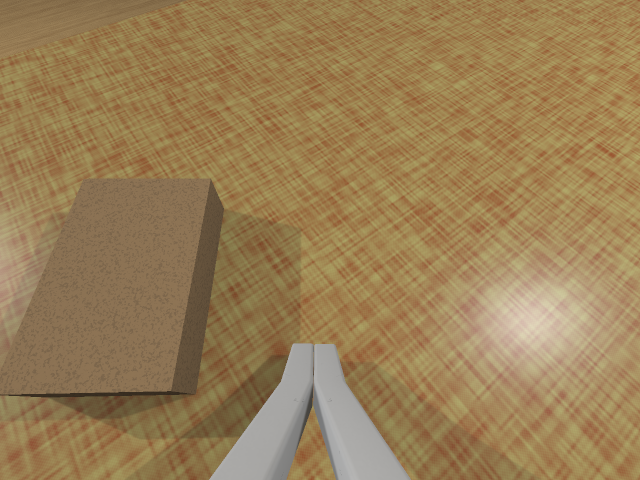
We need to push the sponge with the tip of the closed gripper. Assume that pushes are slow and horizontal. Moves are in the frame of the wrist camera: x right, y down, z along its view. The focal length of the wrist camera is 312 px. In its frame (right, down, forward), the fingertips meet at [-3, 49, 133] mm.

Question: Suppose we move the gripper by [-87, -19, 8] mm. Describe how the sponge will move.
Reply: It slides, and turns clockwise by about 35° (seen from above).
